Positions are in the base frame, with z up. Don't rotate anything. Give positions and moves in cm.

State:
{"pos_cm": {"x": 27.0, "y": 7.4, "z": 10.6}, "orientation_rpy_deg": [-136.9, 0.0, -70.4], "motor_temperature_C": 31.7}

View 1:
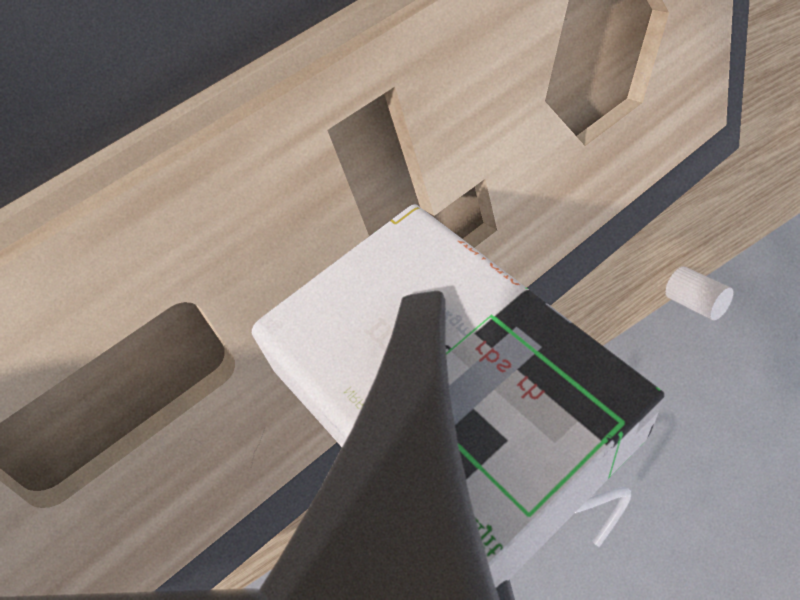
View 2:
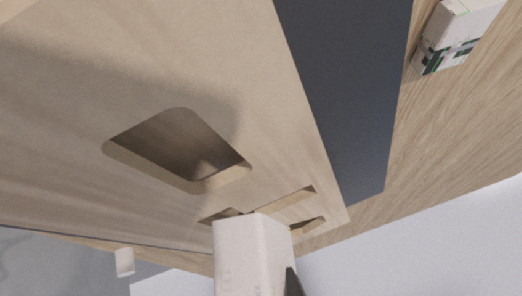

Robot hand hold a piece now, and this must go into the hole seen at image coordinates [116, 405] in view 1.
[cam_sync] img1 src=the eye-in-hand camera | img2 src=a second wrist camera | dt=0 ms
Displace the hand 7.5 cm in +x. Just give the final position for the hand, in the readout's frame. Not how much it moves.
{"x": 34.5, "y": 7.4, "z": 10.6}
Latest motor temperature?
31.7 C
